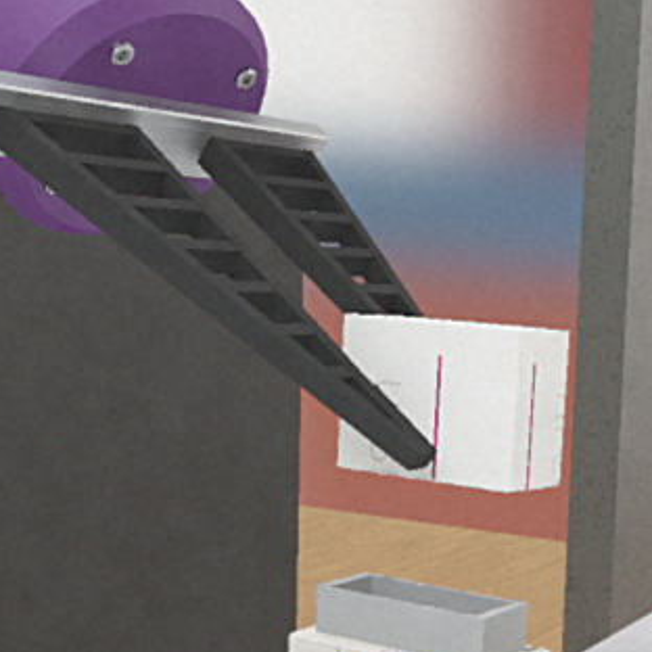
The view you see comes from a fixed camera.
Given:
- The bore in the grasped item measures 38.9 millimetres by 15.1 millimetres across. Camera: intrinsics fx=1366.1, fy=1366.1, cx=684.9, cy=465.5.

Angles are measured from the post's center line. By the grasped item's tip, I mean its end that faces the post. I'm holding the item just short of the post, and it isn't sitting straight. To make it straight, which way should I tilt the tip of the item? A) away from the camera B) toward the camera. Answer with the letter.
A

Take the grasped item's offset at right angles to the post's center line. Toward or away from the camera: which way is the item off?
Away from the camera

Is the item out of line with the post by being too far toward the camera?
No

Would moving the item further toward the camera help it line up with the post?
Yes

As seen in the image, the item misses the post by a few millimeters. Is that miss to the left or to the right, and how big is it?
To the right, 4.3 mm
